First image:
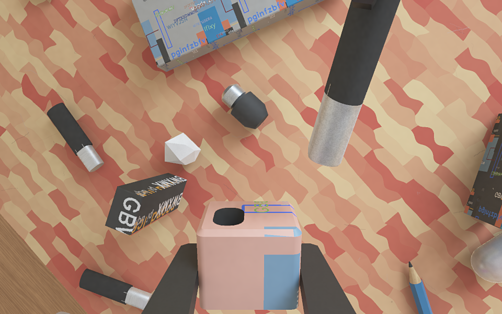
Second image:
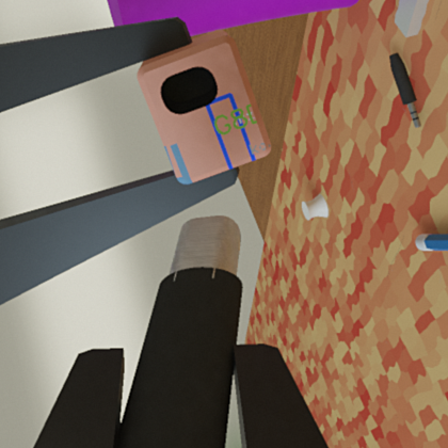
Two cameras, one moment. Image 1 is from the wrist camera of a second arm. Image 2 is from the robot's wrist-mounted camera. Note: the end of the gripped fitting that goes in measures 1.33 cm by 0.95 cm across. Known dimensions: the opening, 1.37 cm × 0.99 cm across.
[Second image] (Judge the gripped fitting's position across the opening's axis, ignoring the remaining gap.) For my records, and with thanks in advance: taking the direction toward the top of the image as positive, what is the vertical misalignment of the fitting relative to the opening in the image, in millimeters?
-28.3 mm
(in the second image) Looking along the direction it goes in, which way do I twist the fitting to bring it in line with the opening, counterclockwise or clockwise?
Twist it 9° counterclockwise.
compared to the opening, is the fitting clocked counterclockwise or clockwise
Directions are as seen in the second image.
clockwise
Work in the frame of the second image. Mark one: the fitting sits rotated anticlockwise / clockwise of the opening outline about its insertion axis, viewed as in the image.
clockwise
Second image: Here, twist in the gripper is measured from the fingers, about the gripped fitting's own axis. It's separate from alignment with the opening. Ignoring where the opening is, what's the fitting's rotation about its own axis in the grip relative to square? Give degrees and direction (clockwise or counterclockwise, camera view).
12° counterclockwise
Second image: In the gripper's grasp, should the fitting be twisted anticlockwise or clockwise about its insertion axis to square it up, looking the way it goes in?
Clockwise
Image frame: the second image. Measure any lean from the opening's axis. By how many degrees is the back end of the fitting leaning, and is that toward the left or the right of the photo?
9°, toward the left.
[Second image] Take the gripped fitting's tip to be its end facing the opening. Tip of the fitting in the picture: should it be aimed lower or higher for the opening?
lower
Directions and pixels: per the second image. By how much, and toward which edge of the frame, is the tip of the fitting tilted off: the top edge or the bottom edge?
15° toward the top edge
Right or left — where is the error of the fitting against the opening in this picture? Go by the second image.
Right
